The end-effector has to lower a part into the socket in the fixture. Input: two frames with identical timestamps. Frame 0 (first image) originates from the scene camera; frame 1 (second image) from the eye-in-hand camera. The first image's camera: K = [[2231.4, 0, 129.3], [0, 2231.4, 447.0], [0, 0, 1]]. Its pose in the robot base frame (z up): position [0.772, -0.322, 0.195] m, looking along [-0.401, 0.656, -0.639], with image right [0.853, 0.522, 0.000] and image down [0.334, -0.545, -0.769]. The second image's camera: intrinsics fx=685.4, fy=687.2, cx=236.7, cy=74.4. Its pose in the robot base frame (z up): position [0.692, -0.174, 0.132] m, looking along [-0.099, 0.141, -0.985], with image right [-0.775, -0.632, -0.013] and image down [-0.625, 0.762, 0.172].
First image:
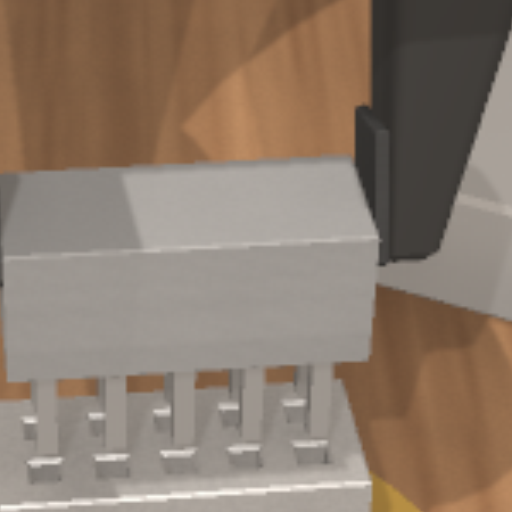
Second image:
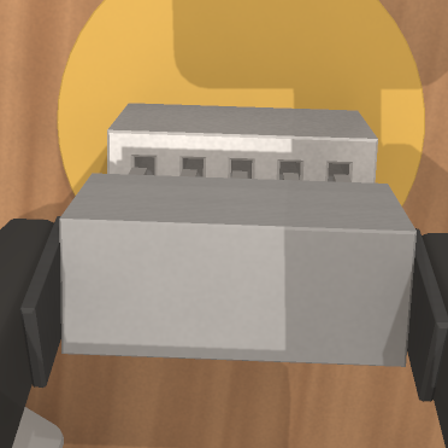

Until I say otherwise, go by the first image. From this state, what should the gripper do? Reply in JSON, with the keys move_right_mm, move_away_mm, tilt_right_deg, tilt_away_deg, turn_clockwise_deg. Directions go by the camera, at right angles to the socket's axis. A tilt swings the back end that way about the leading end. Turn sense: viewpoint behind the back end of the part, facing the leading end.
{"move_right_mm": -0.2, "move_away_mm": -0.1, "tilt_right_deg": 0, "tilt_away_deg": 0, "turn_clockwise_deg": 0}
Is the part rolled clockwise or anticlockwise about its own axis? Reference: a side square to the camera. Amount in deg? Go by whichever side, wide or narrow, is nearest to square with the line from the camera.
8° anticlockwise
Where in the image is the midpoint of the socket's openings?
(175, 440)
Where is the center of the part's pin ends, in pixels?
(178, 417)
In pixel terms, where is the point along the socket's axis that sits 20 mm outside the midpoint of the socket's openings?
(178, 305)
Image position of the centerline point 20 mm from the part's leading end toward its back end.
(181, 280)
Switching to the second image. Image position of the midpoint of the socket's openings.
(240, 194)
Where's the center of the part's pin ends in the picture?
(239, 202)
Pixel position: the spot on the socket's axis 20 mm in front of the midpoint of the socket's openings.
(239, 245)
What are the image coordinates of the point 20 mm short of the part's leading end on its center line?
(236, 256)
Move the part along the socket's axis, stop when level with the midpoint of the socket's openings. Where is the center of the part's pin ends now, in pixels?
(239, 194)
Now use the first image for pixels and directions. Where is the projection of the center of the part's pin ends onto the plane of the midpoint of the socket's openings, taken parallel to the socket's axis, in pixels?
(177, 440)
